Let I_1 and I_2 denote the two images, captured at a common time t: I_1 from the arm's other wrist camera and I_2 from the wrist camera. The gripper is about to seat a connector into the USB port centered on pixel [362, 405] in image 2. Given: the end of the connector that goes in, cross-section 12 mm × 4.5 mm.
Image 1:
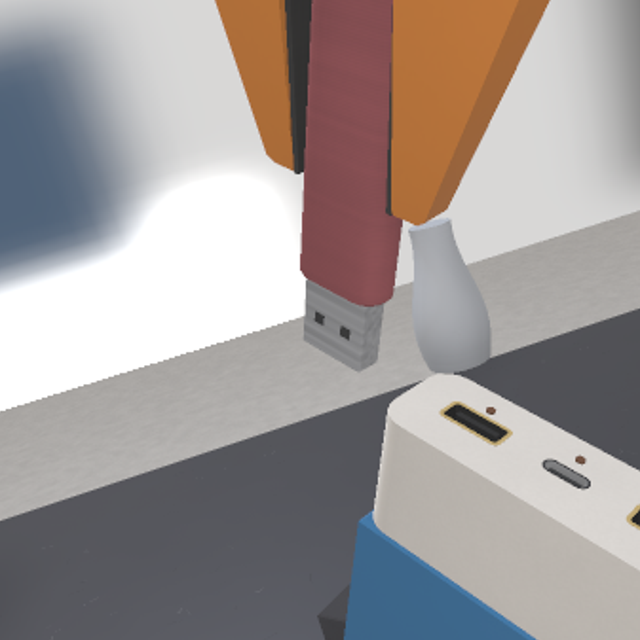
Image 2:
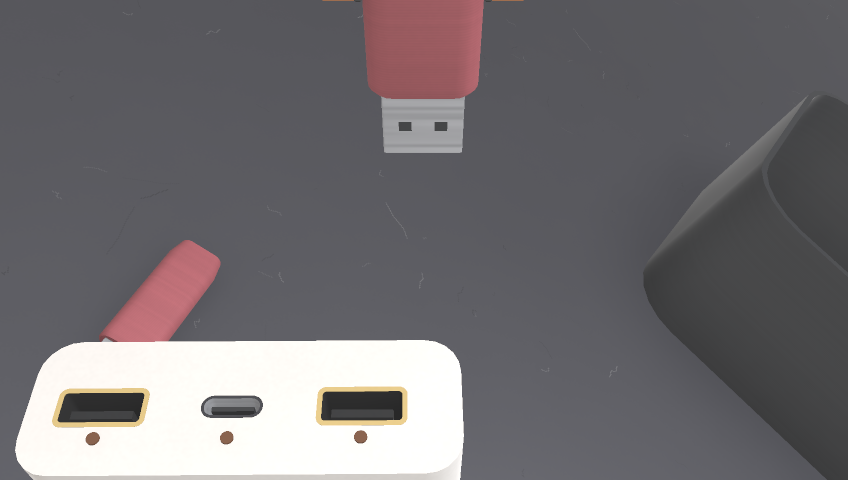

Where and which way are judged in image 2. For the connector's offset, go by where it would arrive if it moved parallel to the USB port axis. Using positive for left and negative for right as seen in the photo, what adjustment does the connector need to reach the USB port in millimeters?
+11.4 mm

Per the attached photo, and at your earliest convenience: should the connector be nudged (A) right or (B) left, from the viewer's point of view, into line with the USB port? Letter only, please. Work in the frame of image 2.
B

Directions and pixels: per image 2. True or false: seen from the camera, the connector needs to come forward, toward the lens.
True

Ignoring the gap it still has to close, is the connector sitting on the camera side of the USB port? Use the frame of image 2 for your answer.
No

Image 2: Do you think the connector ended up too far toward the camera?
No
